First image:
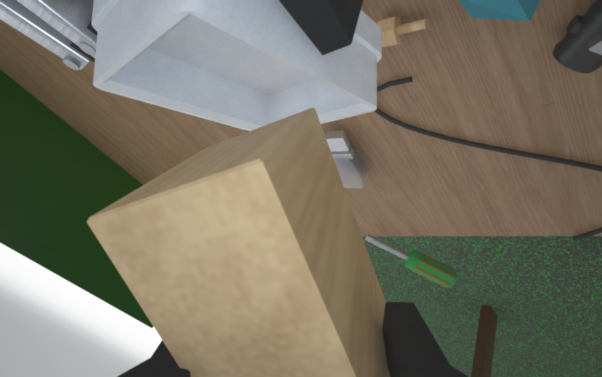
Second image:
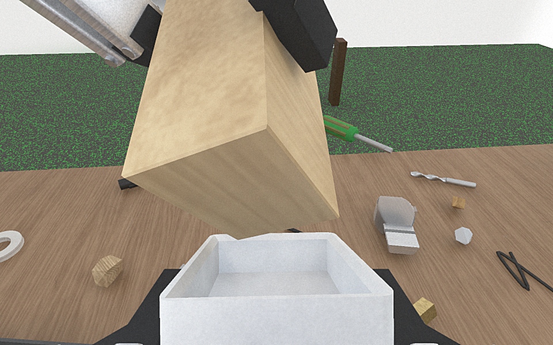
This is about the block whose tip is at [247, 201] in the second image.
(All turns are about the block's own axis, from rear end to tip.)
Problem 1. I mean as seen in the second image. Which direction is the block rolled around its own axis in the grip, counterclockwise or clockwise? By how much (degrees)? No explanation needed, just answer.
Clockwise, 11.2 degrees
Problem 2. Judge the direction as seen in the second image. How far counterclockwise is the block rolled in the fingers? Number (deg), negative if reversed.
-11.2
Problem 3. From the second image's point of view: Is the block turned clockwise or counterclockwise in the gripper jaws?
Clockwise
